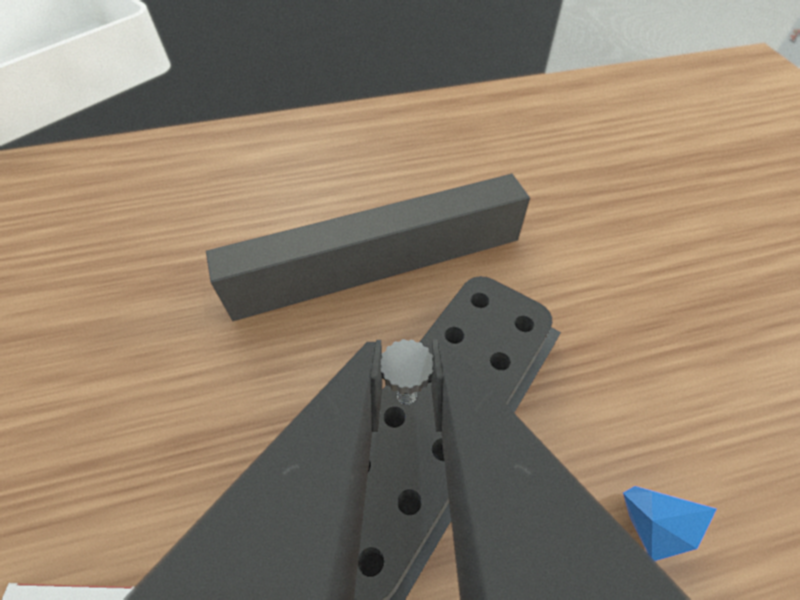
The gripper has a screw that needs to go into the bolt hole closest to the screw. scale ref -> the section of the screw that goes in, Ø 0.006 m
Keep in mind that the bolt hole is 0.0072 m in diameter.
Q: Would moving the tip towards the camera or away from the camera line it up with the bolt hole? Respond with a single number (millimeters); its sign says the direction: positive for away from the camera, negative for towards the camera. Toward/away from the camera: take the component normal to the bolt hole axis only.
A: -2.6
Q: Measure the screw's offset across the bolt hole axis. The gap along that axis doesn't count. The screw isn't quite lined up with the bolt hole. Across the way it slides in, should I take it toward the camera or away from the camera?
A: toward
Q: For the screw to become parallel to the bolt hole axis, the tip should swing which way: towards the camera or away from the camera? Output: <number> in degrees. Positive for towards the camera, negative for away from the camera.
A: +0.3
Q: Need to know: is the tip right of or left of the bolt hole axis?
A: Right
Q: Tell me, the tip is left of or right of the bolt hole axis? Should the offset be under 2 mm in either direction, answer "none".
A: Right
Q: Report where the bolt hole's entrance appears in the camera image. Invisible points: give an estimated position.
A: [394, 416]
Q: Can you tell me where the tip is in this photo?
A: [406, 395]
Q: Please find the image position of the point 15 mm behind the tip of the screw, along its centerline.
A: [406, 374]
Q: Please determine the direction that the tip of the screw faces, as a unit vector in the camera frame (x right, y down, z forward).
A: [0.00, 0.56, 0.83]
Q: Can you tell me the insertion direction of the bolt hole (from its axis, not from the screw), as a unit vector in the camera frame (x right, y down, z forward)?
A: [0.00, 0.57, 0.82]
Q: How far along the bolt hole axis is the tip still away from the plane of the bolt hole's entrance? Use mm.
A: 10.1 mm
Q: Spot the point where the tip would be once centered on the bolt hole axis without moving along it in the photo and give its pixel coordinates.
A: [393, 404]
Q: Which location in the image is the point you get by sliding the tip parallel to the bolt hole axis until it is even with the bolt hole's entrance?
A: [406, 408]
